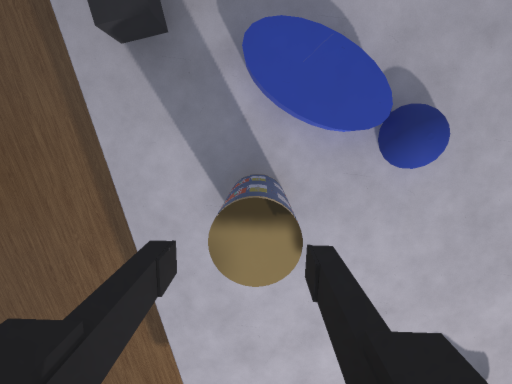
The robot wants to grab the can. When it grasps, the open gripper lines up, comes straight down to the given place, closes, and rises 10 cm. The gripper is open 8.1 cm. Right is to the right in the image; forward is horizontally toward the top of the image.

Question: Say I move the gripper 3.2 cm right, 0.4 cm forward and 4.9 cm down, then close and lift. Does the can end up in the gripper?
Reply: No

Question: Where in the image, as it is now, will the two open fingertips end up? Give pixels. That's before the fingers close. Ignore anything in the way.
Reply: (234, 224) and (334, 227)

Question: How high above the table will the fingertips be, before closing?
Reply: 9.0 cm
